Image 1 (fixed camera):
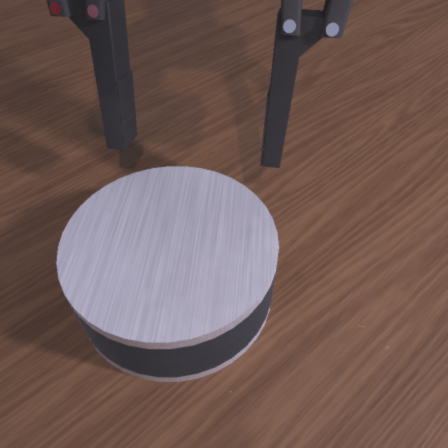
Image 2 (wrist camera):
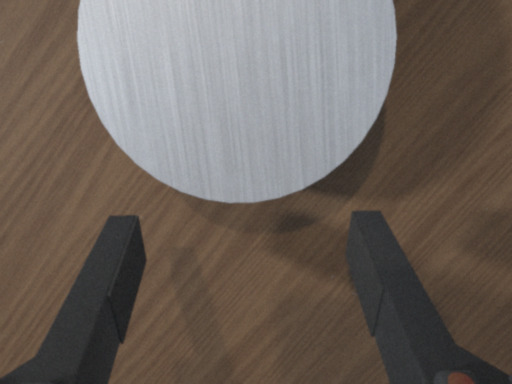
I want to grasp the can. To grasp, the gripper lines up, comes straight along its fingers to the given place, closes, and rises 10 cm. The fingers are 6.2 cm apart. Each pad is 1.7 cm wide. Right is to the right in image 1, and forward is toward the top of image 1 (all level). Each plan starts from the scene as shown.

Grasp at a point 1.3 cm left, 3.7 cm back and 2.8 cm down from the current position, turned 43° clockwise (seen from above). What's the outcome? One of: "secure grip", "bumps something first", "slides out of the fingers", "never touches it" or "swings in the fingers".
bumps something first

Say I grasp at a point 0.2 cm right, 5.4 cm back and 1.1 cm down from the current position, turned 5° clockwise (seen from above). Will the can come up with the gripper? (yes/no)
no

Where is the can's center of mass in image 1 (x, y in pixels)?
(173, 265)

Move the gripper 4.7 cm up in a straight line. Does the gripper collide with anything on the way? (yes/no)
no
